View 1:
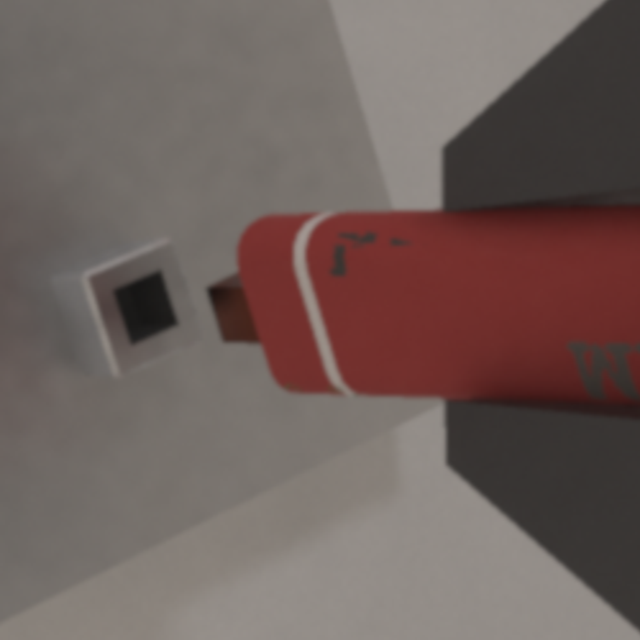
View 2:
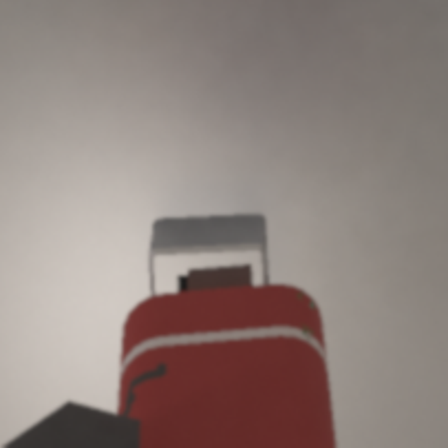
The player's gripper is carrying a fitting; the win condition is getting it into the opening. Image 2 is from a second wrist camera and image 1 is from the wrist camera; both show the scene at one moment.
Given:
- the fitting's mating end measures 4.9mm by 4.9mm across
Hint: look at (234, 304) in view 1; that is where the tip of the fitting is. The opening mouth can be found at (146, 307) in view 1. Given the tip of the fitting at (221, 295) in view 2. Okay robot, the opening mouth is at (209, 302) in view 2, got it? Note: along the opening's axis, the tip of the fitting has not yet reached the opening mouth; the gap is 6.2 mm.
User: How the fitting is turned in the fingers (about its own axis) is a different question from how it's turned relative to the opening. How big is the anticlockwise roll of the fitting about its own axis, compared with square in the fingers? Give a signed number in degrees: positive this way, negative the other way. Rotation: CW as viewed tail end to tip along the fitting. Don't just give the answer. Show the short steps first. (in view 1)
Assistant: Across its tip, its midline runs from (226, 276) to (243, 331)
Square in the fingers, that would run from (234, 274) to (234, 333)
So it's rolled about 21° anticlockwise
Final answer: 21
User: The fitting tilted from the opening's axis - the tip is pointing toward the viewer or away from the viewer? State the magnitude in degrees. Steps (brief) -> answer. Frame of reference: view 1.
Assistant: Tip at (234, 304)
30 mm back along its center line: (551, 305)
If it were straight, that would be at (525, 300)
The difference has a component of 26.9 px away from the viewer
At about 12.22 px/mm, that's 26.9 / 12.22 = 2.2 mm
Its tail end leans asin(2.2 / 30) = 4° that way, so its tip points toward the viewer
Final answer: Toward, 4°
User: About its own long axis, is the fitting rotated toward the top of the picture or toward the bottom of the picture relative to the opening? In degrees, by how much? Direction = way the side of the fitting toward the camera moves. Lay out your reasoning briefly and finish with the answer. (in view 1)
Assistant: Across its tip, its midline runs from (226, 276) to (243, 331)
Matched to the opening, that would run from (226, 276) to (242, 331)
So it's rolled about 1° toward the bottom of the picture
Final answer: Down, 1°
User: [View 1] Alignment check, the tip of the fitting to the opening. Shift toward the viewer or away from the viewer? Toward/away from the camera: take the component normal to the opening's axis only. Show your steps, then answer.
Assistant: View 1: tip at (234, 304), opening at (146, 307)
View 2: tip at (221, 295), opening at (209, 302)
Let g be the gap along the axis, d the offset away from view 1's camera, and s the offset downward in view 1
s ≈ -0.2 mm
In view 1 it looks 7.1 mm out along the axis: 0.54 g + 0.84 d = 7.1
In view 2 it looks -0.6 mm out along the axis: 0.51 g - 0.84 d + 0.21 s = -0.6
Solving: g = 6.2 mm, d = 4.4 mm
Final answer: Toward
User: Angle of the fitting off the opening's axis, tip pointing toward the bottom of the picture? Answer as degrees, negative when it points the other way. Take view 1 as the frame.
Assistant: -1
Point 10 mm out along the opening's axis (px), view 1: (216, 306)
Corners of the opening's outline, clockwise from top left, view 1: (112, 289), (161, 269), (179, 324), (130, 346)
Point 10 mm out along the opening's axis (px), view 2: (205, 374)
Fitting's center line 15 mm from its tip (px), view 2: (224, 403)
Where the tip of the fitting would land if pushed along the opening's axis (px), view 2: (223, 254)
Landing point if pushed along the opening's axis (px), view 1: (190, 304)
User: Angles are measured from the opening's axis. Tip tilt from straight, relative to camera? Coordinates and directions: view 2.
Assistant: 4° away from the camera.
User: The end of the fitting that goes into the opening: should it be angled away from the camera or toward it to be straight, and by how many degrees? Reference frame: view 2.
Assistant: Toward the camera, 4°
